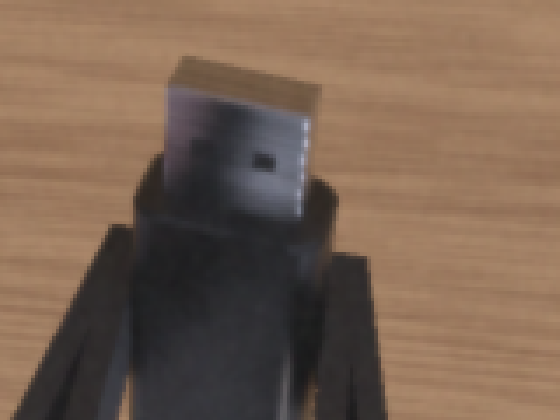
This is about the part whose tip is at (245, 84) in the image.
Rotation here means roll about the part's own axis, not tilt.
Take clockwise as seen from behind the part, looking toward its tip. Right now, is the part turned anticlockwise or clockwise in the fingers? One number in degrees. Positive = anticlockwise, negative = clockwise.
+9
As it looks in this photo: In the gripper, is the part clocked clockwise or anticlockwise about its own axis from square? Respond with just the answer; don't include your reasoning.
Clockwise
